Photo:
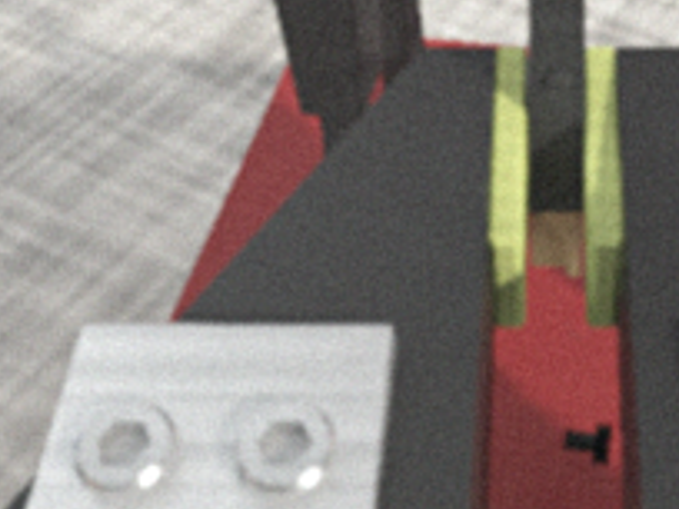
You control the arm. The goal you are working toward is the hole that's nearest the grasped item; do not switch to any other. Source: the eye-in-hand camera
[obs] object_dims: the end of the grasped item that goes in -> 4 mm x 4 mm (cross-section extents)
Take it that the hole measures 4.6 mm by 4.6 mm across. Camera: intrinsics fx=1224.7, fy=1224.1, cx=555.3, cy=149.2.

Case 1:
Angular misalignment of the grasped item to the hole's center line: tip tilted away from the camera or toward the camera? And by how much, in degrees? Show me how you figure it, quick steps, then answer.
If it were straight, the grasped item would be seen about 42° from end-on
It's seen about 39° from end-on
Its top leans 42 - 39 = 3° toward the camera, so its tip points away from the camera
Final answer: 3 degrees away
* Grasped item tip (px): (555, 258)
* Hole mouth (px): (587, 442)
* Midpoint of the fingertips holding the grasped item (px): (555, 92)
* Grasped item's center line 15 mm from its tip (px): (555, 130)
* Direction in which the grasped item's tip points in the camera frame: [0.00, 0.70, 0.72]
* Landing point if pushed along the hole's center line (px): (552, 437)
